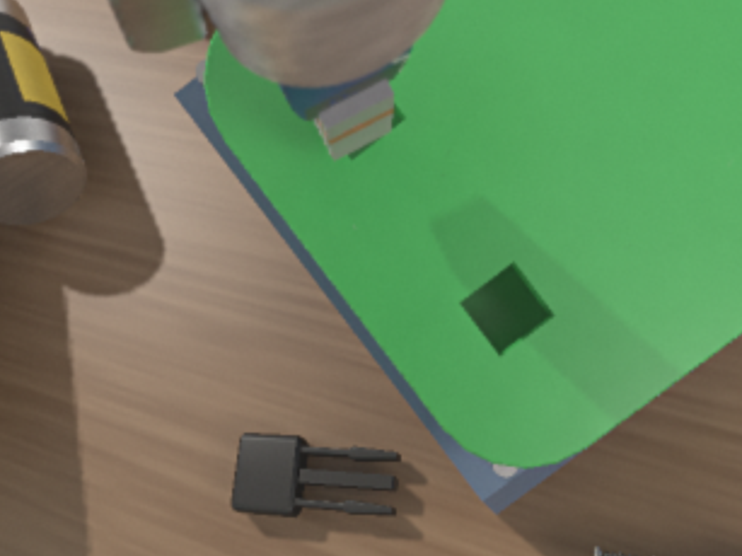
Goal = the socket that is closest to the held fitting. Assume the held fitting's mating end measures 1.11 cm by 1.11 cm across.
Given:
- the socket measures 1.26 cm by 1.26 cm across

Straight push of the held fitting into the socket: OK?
No. Twist the held fitting 11° anticlockwise, as seen from its back end. Move the held fitting 1.6 mm to the right and 3.1 mm toward the top of the picture. Then push it straight in.
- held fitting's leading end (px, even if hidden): [348, 118]
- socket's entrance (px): [358, 112]
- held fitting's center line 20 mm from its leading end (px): [344, 83]
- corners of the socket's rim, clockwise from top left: [310, 105], [364, 63], [406, 118], [351, 160]
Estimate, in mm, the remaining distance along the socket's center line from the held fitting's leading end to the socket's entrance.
Unclear from nearly end-on: probably 0 to 13 mm. A look from the side would settle it.
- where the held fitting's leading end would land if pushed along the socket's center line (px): [349, 129]
